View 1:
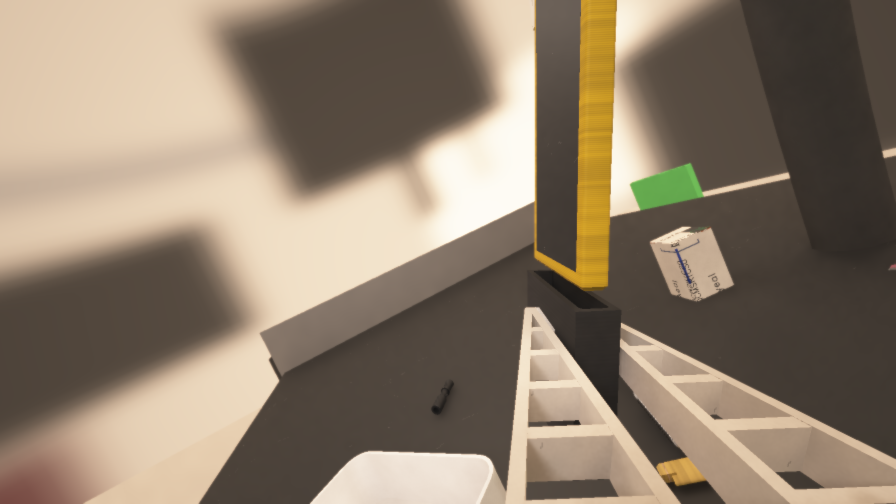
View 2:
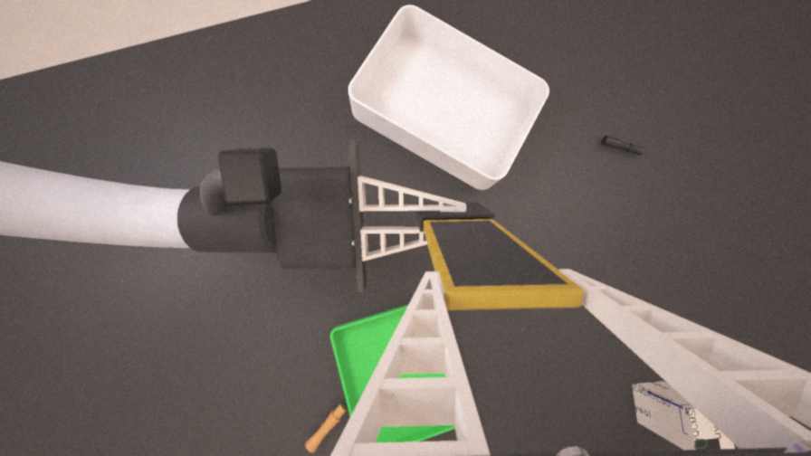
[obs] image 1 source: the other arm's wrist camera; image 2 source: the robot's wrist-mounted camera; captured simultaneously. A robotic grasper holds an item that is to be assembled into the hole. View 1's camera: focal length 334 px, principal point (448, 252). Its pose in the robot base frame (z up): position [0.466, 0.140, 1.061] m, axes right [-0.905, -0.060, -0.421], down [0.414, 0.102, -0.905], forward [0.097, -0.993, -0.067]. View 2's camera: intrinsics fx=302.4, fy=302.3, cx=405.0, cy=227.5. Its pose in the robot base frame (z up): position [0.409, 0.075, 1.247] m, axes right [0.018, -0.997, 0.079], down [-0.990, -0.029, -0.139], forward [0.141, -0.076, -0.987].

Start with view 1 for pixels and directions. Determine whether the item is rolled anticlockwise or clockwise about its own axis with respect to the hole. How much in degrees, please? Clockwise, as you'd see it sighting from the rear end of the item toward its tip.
0 degrees
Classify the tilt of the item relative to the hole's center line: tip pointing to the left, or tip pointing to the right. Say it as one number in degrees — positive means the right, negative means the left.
0
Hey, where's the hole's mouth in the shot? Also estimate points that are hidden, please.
(563, 285)
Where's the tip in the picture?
(563, 272)
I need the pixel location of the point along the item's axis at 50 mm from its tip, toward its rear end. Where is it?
(565, 127)
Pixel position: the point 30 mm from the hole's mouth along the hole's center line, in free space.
(564, 201)
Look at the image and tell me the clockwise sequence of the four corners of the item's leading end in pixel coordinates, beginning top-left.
(537, 260), (550, 260), (602, 290), (583, 291)
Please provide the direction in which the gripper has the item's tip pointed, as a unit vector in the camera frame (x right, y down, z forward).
[0.04, 0.99, 0.15]
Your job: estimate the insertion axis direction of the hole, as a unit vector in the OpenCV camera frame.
[0.04, 0.99, 0.15]
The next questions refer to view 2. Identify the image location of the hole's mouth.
(456, 223)
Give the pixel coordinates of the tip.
(458, 224)
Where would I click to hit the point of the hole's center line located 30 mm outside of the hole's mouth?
(465, 233)
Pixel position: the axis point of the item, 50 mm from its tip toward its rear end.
(473, 245)
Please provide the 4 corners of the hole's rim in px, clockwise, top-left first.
(422, 218), (491, 216), (491, 227), (422, 229)
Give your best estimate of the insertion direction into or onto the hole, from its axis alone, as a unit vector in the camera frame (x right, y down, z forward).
[-0.01, -0.25, 0.97]
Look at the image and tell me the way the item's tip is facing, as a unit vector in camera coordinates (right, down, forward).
[-0.01, -0.25, 0.97]
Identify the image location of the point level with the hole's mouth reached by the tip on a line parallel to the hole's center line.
(456, 223)
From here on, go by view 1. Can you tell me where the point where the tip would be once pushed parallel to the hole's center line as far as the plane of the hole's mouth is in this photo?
(563, 285)
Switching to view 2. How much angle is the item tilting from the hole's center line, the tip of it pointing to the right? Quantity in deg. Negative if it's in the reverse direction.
0
